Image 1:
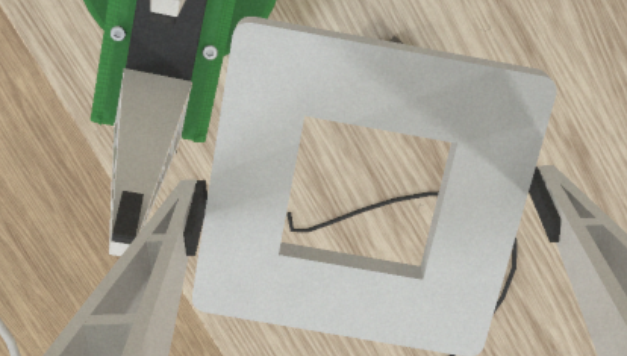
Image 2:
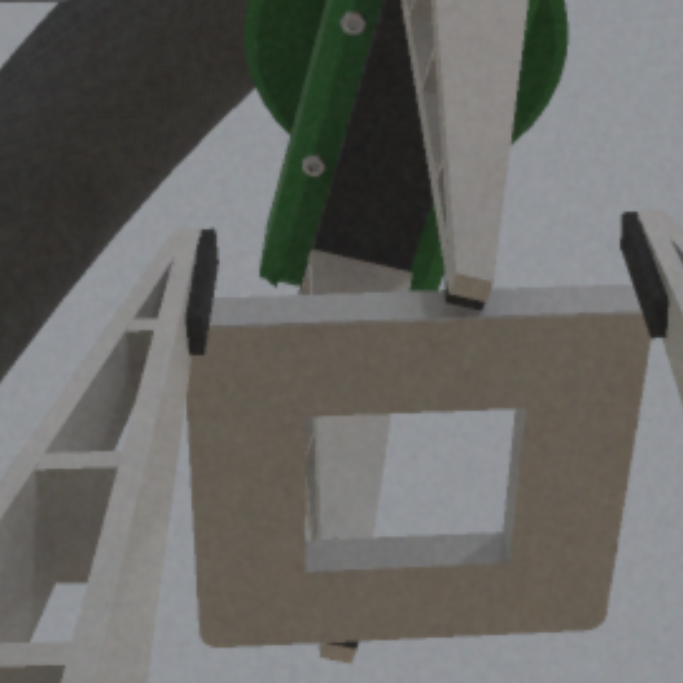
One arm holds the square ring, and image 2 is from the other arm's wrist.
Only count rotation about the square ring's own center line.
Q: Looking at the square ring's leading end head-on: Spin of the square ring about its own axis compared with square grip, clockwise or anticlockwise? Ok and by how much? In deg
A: Anticlockwise, 13°

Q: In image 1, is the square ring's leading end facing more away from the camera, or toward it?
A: Away

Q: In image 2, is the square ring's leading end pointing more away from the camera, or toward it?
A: Toward
